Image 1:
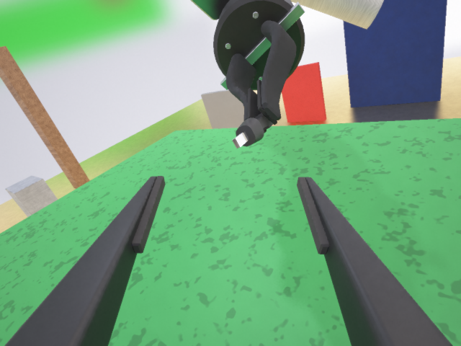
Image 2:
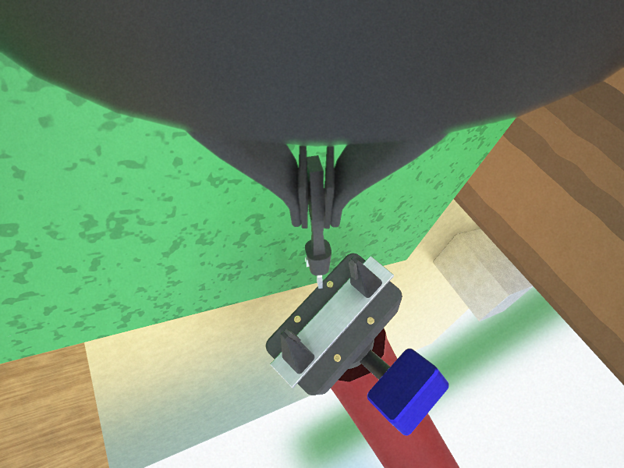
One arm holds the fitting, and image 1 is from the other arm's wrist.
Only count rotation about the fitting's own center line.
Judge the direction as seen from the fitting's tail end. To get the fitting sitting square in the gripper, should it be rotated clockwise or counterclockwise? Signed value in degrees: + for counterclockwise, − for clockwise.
-11

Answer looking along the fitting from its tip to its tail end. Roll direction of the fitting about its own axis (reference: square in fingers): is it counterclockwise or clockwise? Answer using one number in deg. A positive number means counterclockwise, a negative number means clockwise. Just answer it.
-11

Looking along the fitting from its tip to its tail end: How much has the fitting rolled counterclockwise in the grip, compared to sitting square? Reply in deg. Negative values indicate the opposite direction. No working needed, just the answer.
-11
